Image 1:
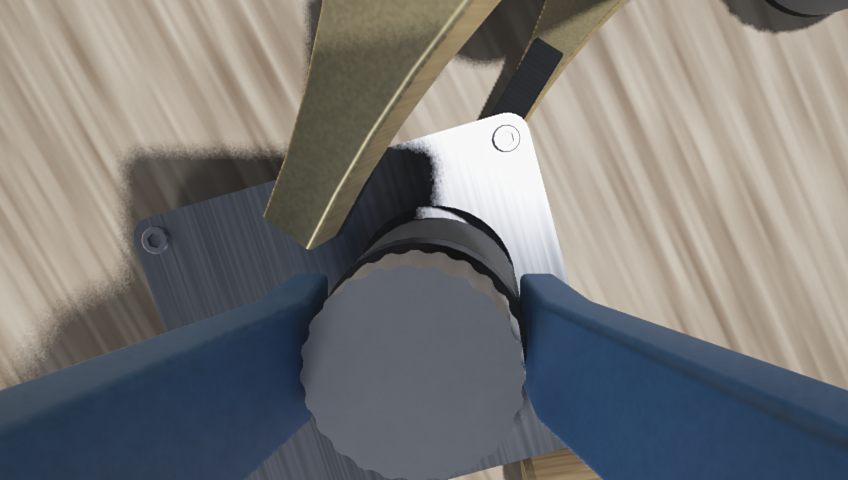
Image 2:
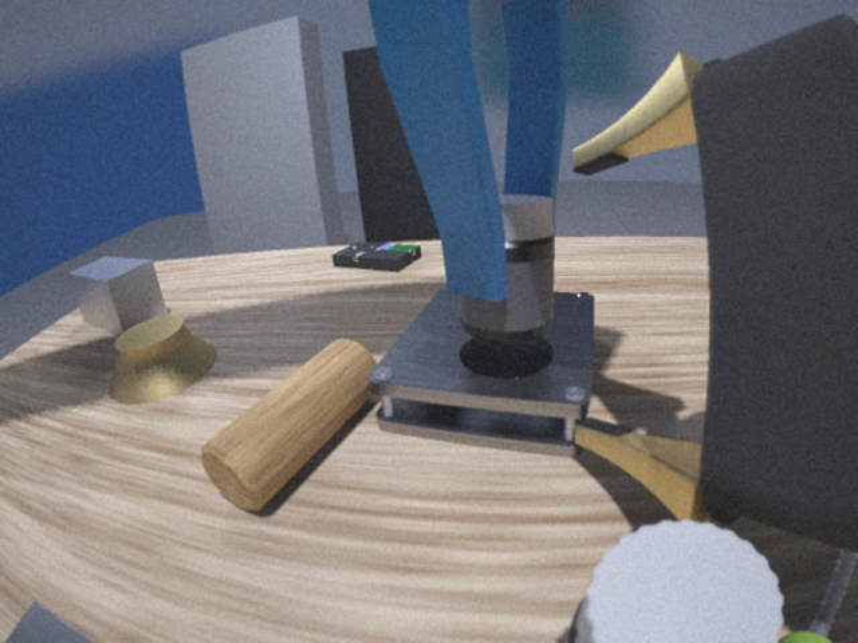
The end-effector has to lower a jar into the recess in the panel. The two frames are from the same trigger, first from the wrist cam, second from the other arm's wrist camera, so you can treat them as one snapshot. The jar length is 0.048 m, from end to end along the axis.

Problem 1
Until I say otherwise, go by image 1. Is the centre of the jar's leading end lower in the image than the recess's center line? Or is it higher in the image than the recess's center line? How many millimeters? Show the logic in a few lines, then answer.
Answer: Leading end at (436, 296), recess at (435, 285)
Gap along the axis ≈ 11.0 mm
Pushed straight in, it lands at (435, 285)
Its miss has a component of 0.4 px down in the image
Scale that way ≈ 4.22 px/mm
Offset = 0.4 / 4.22 = 0.1 mm
=> Lower, 0.1 mm

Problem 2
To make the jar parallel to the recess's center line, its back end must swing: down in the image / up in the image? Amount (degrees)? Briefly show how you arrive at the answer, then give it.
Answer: Leading end at (436, 296)
30 mm back along its center line: (423, 338)
If it were straight, that would be at (440, 335)
The difference has a component of 3.3 px down in the image
At about 5.63 px/mm, that's 3.3 / 5.63 = 0.6 mm
Its back end leans asin(0.6 / 30) = 1° that way, so its leading end points up in the image
=> Up, 1 degree

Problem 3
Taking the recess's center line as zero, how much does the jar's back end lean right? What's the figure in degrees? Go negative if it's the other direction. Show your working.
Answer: Leading end at (436, 296)
30 mm back along its center line: (423, 338)
If it were straight, that would be at (440, 335)
The difference has a component of 17.0 px left
At about 5.81 px/mm, that's 17.0 / 5.81 = 2.9 mm
Its back end leans asin(2.9 / 30) = 6° that way, so its leading end points right
=> -6
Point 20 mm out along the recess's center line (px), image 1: (437, 305)
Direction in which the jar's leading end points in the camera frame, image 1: [0.10, -0.16, 0.98]
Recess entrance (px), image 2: (506, 352)
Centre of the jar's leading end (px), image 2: (505, 327)
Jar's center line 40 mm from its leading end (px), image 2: (505, 221)
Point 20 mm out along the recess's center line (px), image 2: (505, 305)
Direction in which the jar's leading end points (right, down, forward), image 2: [0.05, 0.94, 0.33]
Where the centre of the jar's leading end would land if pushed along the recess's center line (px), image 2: (506, 352)
